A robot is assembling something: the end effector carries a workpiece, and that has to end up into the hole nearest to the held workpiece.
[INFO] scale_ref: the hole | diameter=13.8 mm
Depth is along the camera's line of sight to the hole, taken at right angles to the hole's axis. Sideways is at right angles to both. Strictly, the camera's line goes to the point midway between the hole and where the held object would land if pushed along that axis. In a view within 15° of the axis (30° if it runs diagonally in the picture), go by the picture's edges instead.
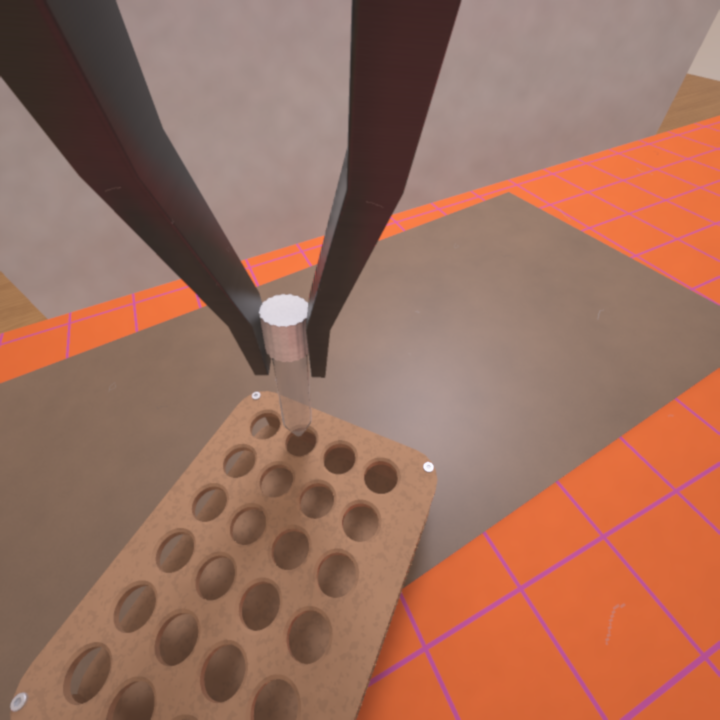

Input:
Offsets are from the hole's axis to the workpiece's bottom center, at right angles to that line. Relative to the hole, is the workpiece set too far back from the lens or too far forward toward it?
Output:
Too far back from the lens, 1.1 mm.

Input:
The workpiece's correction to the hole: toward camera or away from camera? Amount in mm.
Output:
Toward camera, 1.1 mm.

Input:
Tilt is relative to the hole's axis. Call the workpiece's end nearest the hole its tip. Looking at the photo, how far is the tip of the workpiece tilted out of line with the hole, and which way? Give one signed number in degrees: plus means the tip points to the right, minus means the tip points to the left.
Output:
-7°
